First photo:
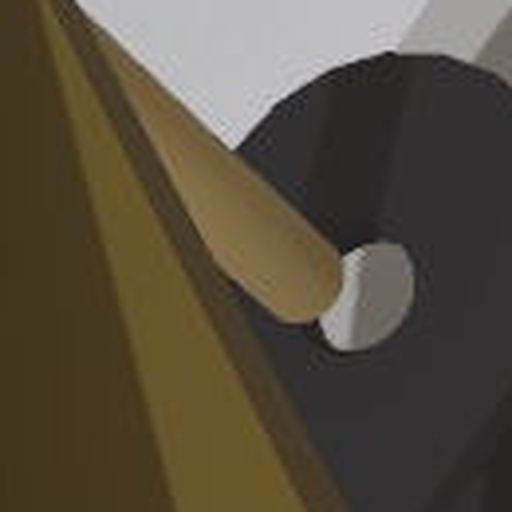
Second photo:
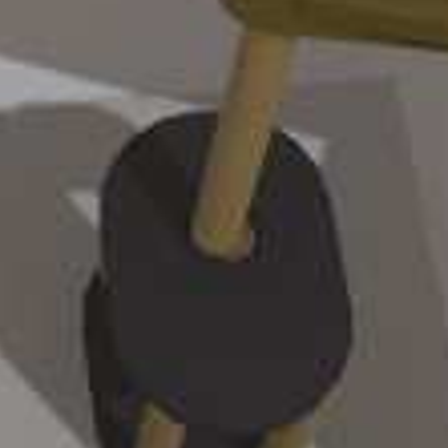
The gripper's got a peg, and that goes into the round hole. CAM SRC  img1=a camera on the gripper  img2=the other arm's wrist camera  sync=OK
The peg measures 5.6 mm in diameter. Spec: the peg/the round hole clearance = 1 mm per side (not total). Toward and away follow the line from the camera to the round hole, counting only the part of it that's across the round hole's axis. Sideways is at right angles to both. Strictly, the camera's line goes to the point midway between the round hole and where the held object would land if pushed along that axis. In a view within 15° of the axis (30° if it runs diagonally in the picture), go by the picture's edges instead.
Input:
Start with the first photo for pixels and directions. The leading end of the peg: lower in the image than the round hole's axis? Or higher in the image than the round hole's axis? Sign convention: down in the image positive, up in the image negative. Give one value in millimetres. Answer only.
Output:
1.5
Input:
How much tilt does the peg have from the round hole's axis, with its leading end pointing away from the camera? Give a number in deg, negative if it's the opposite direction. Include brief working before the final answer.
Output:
Leading end at [306, 283]
10 mm back along its center line: [230, 213]
If it were straight, that would be at [218, 223]
The difference has a component of 4.7 px towards the camera
At about 13.18 px/mm, that's 4.7 / 13.18 = 0.4 mm
Its back end leans asin(0.4 / 10) = 2° that way, so its leading end points away from the camera
=> 2
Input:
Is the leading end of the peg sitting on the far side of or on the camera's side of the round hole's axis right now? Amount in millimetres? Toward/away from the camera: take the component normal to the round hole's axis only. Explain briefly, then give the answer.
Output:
The first photo: leading end at [306, 283], round hole at [354, 287]
The second photo: leading end at [215, 235], round hole at [224, 229]
Let g be the gap along the axis, d the offset away from the first photo's camera, and s the offset downward in the first photo
s ≈ 1.5 mm
In the first photo it looks 2.5 mm out along the axis: 0.6 g + 0.8 d - 0.01 s = 2.5
In the second photo it looks -0.9 mm out along the axis: 0.46 g - 0.38 d - 0.8 s = -0.9
Solving: g = 2.0 mm, d = 1.6 mm
=> far side, 1.6 mm
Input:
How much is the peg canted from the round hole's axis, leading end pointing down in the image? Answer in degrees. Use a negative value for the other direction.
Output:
5
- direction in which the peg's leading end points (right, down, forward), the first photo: [0.57, 0.53, 0.63]
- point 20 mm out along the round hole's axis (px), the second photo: [249, 146]
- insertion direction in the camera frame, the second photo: [0.01, 0.36, 0.93]
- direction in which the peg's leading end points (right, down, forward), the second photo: [-0.02, 0.45, 0.89]
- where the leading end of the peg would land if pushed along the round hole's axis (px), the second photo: [212, 242]
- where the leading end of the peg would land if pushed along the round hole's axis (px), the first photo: [323, 294]
